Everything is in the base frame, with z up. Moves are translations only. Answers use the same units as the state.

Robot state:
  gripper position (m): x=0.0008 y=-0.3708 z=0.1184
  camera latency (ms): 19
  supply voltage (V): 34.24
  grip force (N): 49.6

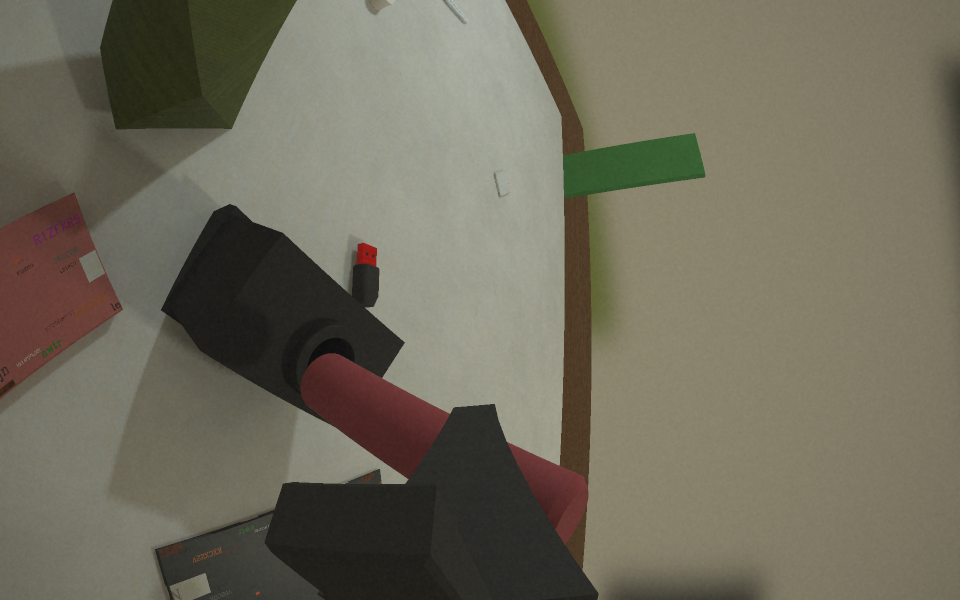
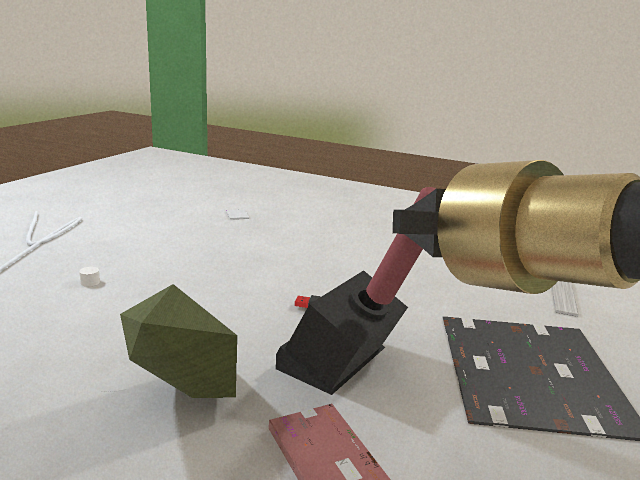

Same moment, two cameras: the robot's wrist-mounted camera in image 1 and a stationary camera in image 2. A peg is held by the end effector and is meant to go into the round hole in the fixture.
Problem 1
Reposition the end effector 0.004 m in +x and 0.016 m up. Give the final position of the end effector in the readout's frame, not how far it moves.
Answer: x=0.0048 y=-0.3708 z=0.1344

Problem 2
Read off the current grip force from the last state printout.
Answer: 49.6 N
